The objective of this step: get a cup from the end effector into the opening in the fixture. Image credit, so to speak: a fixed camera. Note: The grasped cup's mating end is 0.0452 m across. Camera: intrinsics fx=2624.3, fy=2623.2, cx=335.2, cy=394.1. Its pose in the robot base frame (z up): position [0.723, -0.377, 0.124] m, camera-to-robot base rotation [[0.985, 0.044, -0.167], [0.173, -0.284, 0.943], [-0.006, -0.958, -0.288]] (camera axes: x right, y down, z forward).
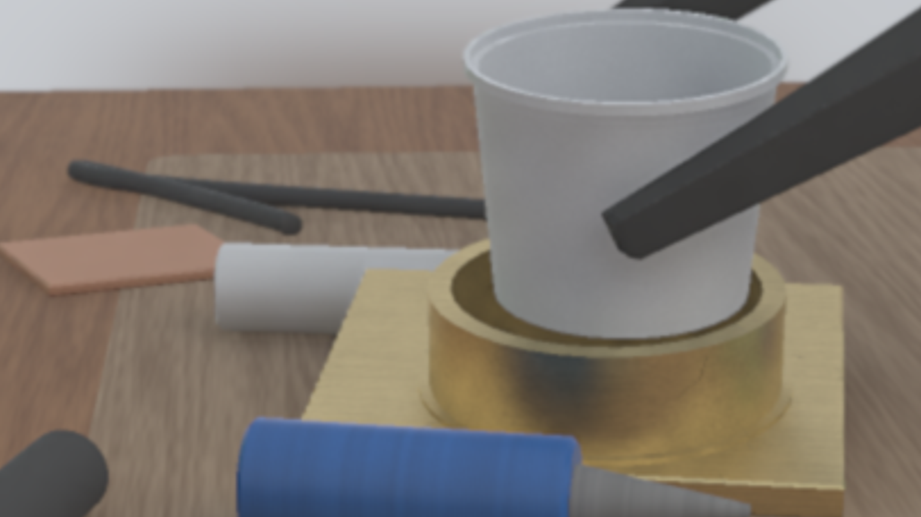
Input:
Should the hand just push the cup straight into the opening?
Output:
Yes. It's lined up and straight, so slide it straight in.
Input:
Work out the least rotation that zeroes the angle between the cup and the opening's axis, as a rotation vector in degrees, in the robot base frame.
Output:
[0, 0, 0]
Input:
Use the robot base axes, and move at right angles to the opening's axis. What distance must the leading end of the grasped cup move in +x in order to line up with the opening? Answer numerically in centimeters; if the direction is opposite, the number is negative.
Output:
-0.3
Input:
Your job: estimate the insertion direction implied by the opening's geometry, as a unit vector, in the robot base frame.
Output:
[0.00, 0.14, -0.99]
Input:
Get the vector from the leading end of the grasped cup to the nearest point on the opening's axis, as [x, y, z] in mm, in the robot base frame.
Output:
[-2.8, 1.5, 0.2]
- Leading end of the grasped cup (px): (620, 288)
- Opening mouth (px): (605, 285)
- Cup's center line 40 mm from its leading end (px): (624, 74)
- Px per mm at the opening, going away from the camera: 2.1
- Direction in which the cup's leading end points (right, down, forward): [0.03, 0.91, 0.41]
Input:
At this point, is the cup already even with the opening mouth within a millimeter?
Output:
Yes
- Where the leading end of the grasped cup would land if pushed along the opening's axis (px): (620, 289)
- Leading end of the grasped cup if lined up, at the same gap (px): (605, 284)
